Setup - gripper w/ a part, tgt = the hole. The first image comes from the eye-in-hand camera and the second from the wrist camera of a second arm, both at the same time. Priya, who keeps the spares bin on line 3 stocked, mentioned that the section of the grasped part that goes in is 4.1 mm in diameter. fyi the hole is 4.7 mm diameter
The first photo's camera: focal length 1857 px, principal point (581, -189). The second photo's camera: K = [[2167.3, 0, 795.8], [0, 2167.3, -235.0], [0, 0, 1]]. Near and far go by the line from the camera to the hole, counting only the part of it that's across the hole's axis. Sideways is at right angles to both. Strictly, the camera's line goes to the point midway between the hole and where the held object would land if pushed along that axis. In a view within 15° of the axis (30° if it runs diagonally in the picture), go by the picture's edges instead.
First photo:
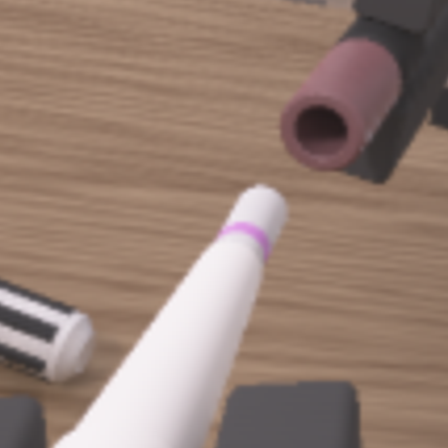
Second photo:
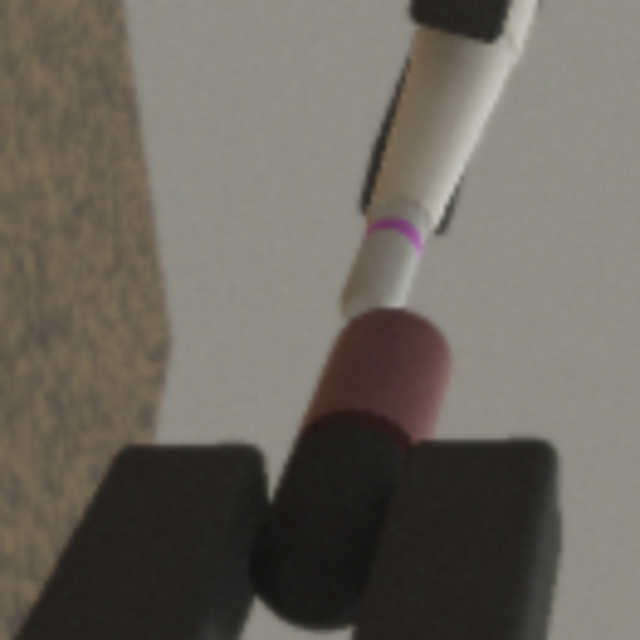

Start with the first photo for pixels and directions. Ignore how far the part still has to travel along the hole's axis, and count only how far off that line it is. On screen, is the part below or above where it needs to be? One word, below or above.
below

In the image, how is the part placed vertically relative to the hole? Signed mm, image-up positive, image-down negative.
-2.8 mm

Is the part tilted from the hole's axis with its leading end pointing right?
No

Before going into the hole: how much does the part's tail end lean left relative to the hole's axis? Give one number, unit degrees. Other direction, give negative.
-5
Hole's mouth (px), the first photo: (320, 132)
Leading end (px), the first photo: (265, 204)
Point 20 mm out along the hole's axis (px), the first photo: (243, 237)
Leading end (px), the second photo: (365, 315)
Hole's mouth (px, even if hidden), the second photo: (392, 359)
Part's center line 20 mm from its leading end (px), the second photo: (420, 169)
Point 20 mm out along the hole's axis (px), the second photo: (439, 222)
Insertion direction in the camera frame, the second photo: [0.02, 0.22, -0.98]
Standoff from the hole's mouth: 8.6 mm
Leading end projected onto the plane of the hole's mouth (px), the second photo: (341, 380)
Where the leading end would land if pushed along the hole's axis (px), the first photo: (297, 161)

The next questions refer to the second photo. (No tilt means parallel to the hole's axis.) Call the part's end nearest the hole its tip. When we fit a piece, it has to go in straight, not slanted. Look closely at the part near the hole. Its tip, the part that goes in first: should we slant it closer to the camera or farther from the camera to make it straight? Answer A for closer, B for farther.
A

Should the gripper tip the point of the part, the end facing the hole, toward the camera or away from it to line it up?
Toward the camera
